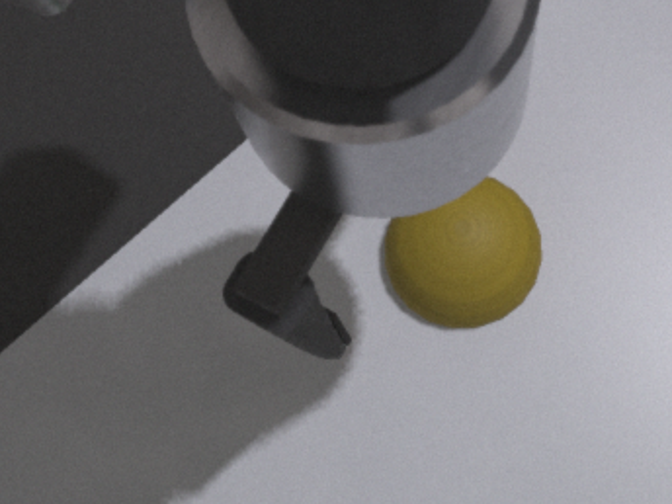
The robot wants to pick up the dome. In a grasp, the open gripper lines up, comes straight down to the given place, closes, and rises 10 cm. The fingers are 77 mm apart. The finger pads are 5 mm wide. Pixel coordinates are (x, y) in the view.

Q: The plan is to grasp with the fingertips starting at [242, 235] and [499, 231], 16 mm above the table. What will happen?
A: A finger hits the dome on the way in.
